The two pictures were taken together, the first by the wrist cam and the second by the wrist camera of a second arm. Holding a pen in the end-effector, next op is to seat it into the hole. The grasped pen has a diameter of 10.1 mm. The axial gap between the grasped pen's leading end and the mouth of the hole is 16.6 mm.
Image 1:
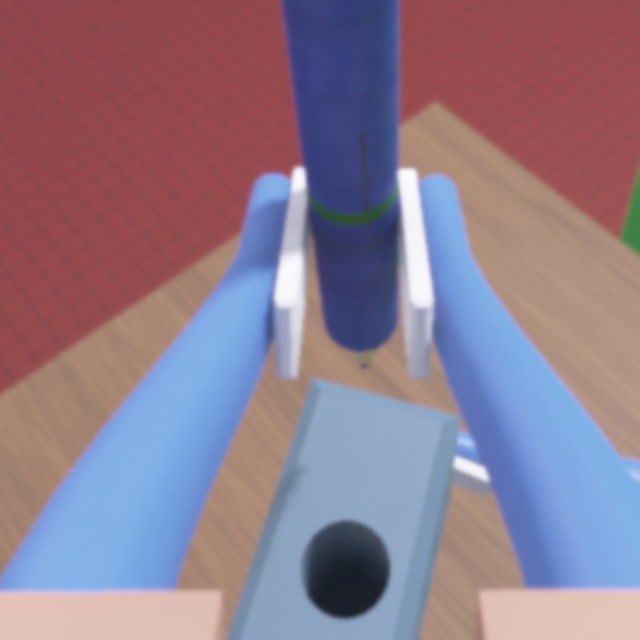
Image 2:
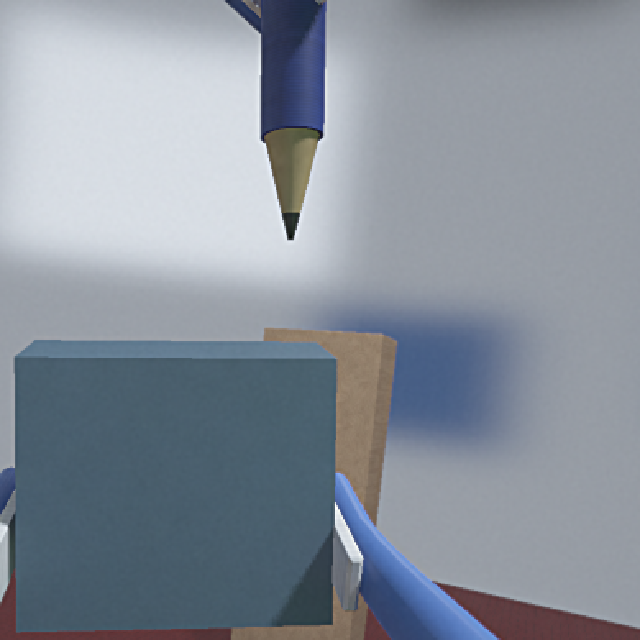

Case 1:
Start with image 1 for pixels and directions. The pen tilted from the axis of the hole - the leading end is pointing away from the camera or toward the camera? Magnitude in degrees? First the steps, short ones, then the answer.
If it were straight, the pen would be seen about 24° from end-on
It's seen about 23° from end-on
Its back end leans 24 - 23 = 1° toward the camera, so its leading end points away from the camera
Answer: Away, 1°
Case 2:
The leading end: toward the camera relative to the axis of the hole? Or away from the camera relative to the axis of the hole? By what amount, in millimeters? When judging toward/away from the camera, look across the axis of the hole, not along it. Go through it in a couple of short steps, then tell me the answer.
Image 1: leading end at x=364, y=366, hole at x=345, y=568
Image 2: leading end at x=290, y=240, hole at x=148, y=342
Let g be the gap along the axis, d the offset away from image 1's camera, and s the offset to the right in image 1
s ≈ 5.8 mm
In image 1 it looks 25.1 mm out along the axis: 0.23 g + 0.97 d - 0.08 s = 25.1
In image 2 it looks 16.5 mm out along the axis: 1.0 g - 0.01 d + 0.02 s = 16.5
Solving: g = 16.6 mm, d = 22.4 mm
Answer: Away, 22.4 mm
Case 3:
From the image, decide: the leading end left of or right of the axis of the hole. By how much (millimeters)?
Right, 5.8 mm
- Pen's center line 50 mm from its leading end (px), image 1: x=351, y=171
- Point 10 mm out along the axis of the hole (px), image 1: x=342, y=549
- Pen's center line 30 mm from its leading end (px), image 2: x=292, y=47
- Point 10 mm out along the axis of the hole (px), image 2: x=148, y=277
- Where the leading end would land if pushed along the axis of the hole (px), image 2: x=289, y=343
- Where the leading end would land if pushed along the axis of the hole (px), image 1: x=367, y=409
